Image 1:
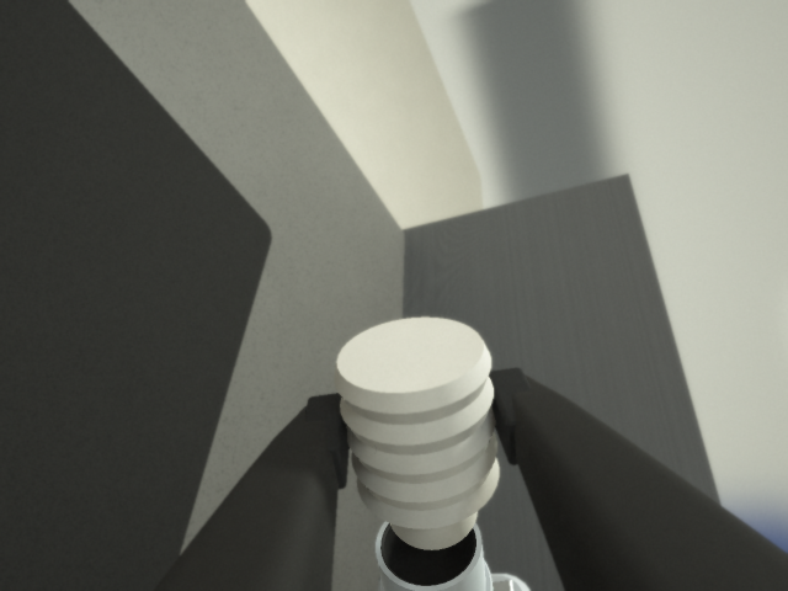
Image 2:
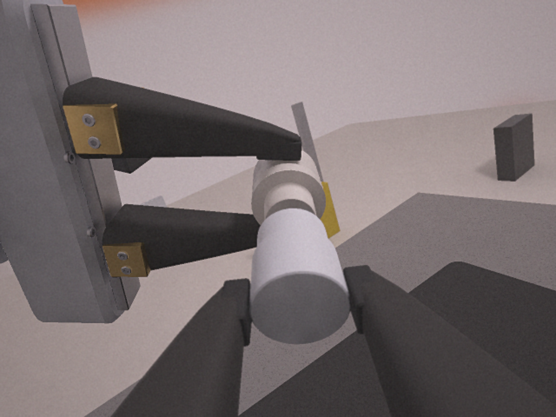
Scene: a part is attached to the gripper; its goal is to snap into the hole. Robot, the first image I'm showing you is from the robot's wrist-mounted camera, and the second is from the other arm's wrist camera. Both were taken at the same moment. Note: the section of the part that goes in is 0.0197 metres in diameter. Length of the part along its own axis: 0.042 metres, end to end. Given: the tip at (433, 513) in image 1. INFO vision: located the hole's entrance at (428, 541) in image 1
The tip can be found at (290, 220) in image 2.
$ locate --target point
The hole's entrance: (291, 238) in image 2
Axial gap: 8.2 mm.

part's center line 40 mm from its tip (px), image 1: (410, 358)
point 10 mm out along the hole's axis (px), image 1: (422, 508)
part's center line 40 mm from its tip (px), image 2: (285, 175)
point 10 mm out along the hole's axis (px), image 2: (290, 223)
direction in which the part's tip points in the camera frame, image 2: [0.03, 0.50, -0.86]
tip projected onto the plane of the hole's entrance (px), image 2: (292, 233)
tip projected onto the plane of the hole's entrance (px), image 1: (436, 539)
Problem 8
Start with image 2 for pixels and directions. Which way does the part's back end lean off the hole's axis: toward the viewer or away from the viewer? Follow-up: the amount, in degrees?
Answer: 0.0°
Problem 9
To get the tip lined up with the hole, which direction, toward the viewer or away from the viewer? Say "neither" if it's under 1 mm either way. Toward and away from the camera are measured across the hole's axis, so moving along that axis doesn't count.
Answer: away
